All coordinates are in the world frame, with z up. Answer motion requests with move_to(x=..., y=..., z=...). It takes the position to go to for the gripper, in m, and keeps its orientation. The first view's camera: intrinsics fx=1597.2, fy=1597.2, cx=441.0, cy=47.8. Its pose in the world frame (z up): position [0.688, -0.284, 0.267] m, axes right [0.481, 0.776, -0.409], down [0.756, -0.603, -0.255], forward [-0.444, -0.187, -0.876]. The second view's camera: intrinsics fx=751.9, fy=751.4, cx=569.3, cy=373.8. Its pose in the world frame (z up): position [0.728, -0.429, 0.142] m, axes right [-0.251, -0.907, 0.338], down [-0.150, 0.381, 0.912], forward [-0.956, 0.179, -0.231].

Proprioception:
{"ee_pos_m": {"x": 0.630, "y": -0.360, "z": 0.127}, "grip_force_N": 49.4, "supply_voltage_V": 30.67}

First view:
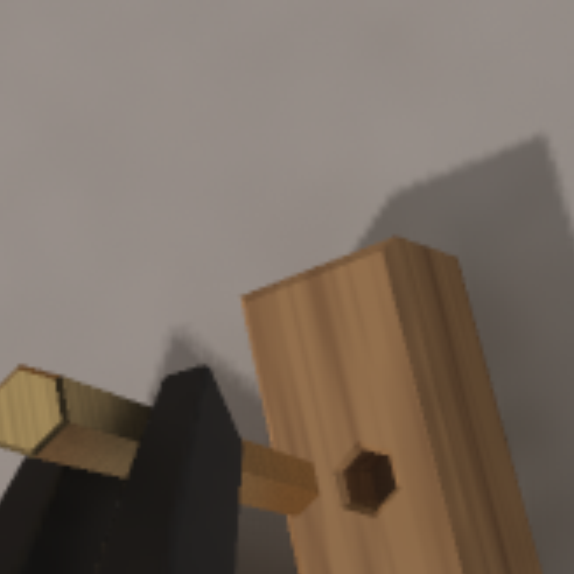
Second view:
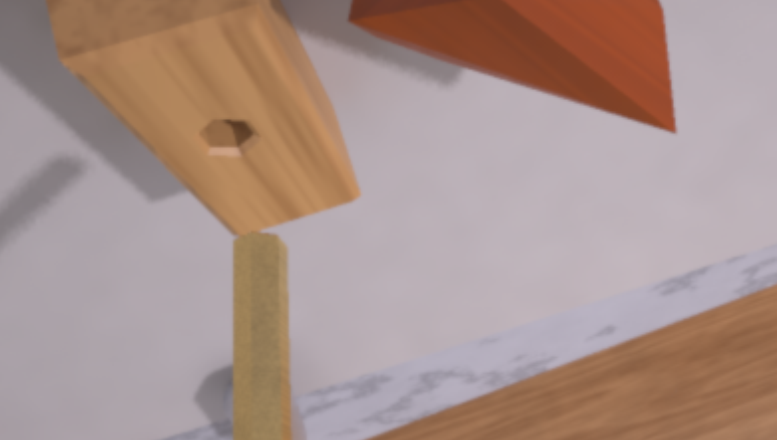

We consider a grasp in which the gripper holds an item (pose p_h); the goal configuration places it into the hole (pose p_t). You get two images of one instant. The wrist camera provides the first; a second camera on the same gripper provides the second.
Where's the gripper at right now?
{"x": 0.630, "y": -0.360, "z": 0.127}
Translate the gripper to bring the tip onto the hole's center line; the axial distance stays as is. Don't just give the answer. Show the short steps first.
Now at {"x": 0.630, "y": -0.360, "z": 0.127}
Move by {"x": -0.001, "y": 0.001, "z": 0.000}
x: 0.630 - 0.001 = 0.629
y: -0.360 + 0.001 = -0.359
z: 0.127 + 0.000 = 0.127
=> move_to(x=0.629, y=-0.359, z=0.127)
